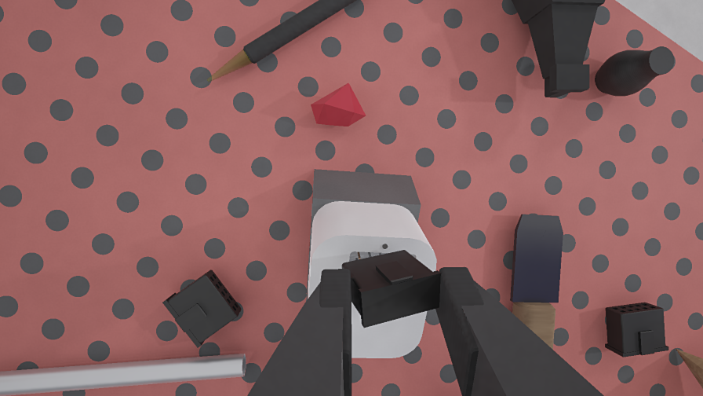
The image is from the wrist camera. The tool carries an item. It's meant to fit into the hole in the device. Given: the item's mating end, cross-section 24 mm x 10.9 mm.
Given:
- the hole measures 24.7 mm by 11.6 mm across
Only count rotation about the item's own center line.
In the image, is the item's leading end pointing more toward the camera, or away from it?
away

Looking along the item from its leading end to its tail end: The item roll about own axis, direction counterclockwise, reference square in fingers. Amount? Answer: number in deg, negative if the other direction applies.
-4
